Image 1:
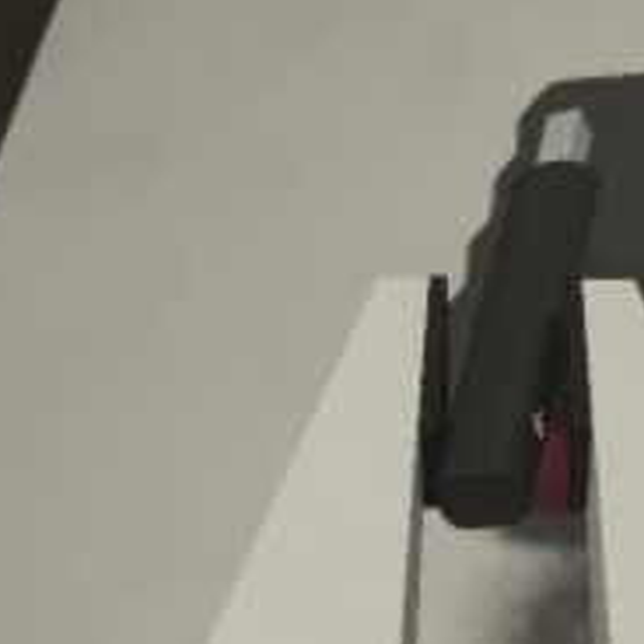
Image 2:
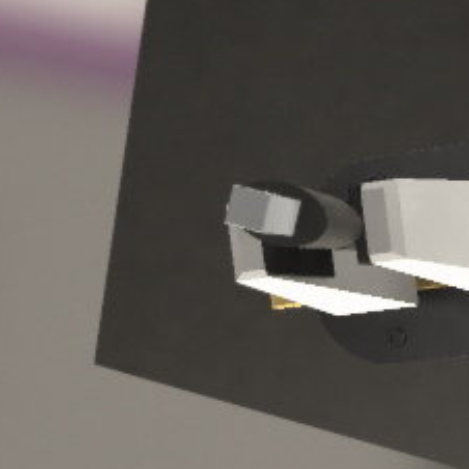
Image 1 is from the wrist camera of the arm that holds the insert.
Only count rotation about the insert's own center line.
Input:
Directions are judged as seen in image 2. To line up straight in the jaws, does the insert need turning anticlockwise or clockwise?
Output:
anticlockwise
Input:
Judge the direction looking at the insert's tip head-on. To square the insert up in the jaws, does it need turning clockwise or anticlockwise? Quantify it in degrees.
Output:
anticlockwise, 22 degrees
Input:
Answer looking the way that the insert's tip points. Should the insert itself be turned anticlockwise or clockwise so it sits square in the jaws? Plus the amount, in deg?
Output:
clockwise, 22 degrees
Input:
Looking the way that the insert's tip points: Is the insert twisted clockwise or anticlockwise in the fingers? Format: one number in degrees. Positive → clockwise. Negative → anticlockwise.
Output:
-22
